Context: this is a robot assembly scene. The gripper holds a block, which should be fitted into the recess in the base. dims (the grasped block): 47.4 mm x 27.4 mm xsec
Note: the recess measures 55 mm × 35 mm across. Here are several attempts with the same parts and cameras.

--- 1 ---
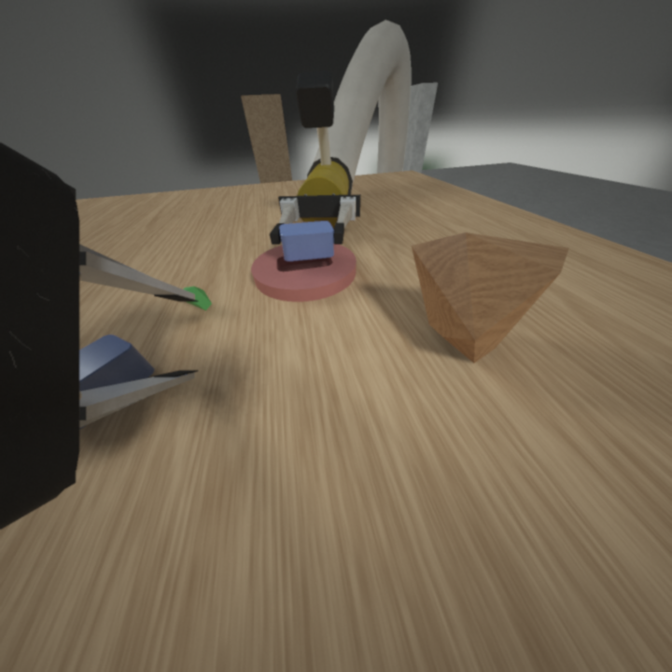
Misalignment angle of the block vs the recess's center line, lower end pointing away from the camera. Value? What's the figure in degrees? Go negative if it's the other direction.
+1
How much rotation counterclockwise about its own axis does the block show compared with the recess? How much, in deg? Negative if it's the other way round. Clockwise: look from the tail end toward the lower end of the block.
+1

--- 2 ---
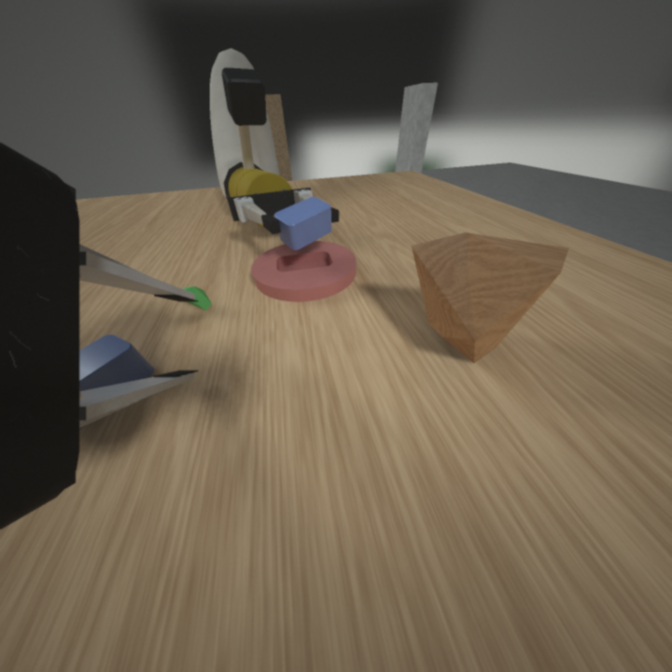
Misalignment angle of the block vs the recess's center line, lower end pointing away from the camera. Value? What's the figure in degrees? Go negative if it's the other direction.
+12
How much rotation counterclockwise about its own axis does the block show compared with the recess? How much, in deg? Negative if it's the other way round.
+30

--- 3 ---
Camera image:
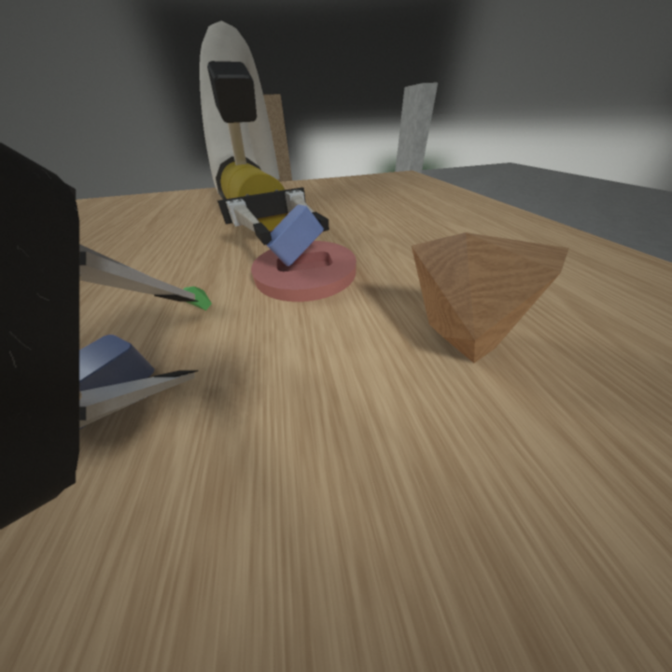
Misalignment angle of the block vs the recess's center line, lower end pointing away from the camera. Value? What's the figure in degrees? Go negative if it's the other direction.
+2
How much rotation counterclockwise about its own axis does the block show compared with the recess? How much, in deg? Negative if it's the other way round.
+17

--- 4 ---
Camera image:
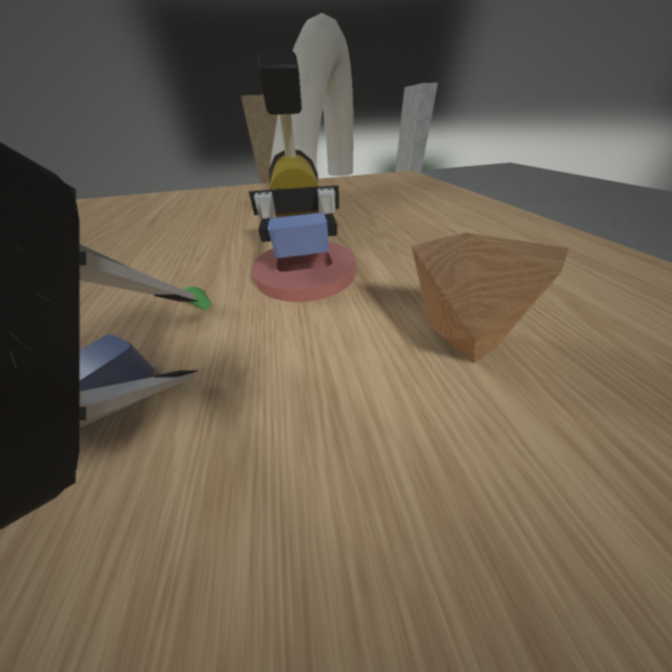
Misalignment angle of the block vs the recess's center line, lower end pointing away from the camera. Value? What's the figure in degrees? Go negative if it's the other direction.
0
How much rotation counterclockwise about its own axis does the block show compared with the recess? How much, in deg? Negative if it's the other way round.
-3

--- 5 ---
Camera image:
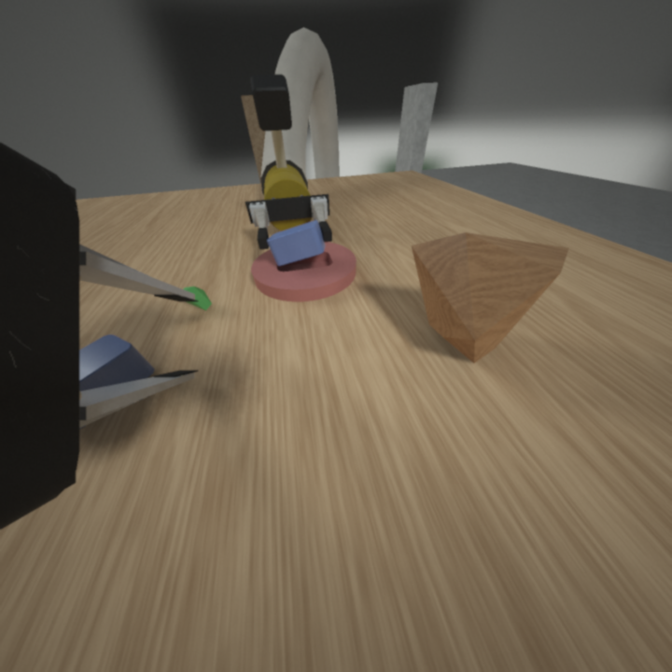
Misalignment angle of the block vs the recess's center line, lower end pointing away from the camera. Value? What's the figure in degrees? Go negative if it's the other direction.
-10
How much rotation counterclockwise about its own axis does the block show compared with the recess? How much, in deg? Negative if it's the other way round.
-13

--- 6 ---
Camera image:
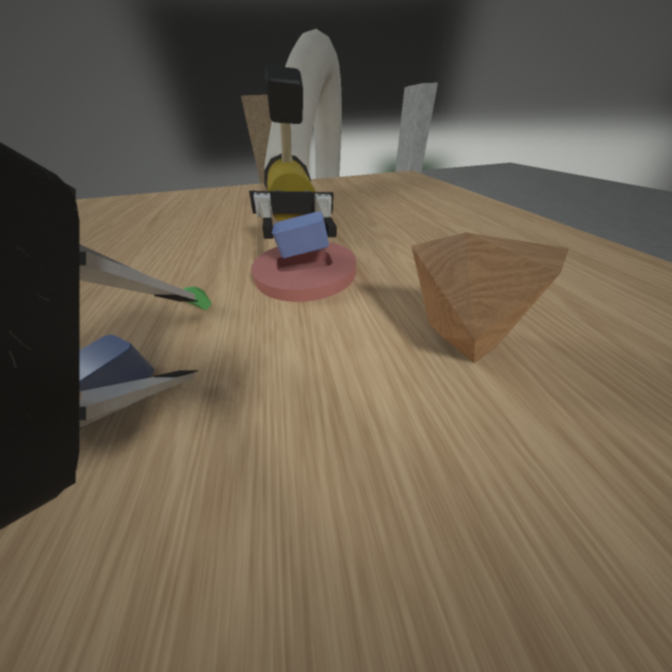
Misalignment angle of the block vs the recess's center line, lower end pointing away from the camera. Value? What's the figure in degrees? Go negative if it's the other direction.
0
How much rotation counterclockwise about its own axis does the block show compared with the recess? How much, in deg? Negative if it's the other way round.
-5

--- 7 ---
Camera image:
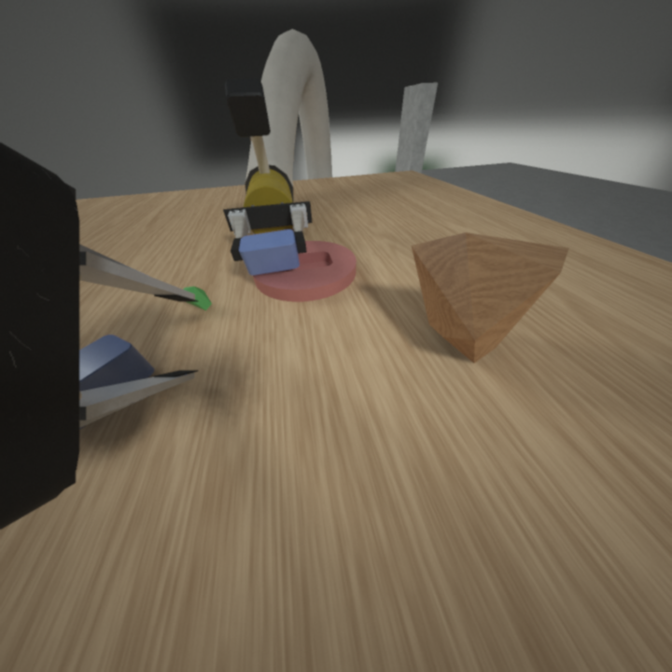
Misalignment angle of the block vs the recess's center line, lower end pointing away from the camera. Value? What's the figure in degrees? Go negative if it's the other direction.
+6
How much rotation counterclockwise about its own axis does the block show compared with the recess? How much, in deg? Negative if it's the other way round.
-2

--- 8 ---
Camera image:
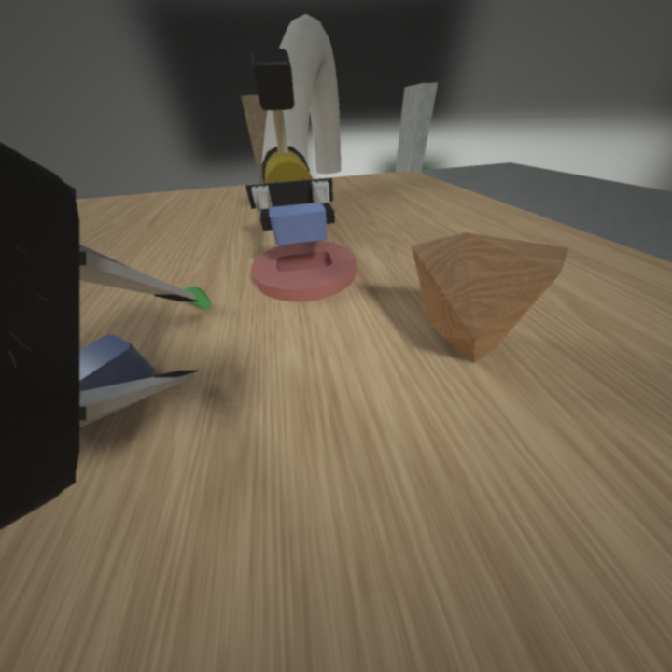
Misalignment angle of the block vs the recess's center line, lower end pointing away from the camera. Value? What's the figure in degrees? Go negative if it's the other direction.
0
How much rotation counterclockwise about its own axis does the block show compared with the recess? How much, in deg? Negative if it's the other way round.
0
